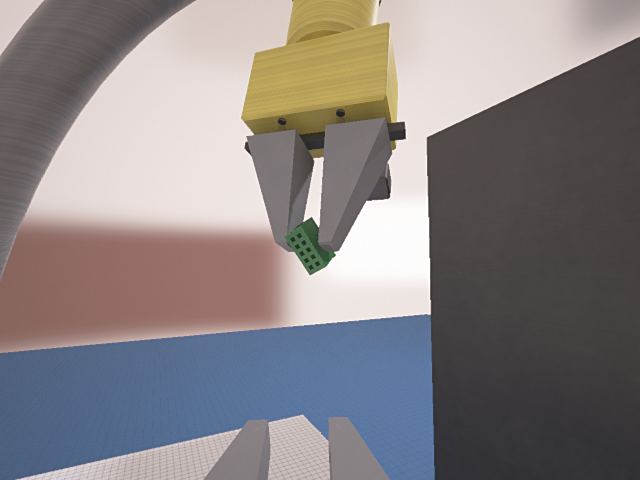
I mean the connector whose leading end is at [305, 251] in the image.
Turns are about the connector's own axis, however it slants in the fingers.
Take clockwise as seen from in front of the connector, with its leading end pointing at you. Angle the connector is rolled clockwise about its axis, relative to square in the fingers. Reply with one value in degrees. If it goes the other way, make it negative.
-28

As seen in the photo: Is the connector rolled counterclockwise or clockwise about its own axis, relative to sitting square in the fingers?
Counterclockwise

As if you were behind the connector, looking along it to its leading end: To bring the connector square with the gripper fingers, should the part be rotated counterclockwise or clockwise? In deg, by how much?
Counterclockwise, 28°
